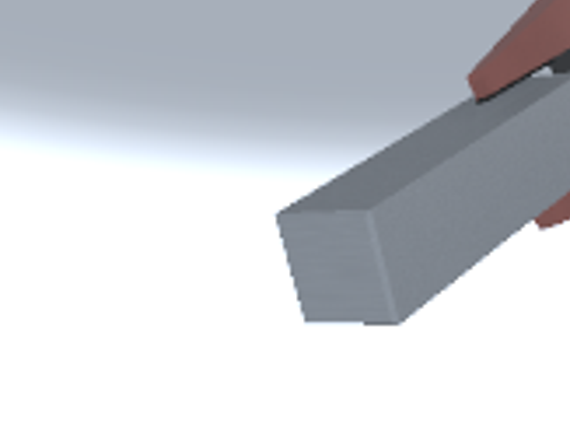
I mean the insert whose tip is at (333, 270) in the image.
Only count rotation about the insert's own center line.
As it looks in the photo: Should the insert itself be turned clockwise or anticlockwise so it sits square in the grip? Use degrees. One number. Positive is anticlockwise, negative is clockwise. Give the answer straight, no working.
16.1
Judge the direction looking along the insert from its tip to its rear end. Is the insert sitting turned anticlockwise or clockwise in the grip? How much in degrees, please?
clockwise, 16.1°
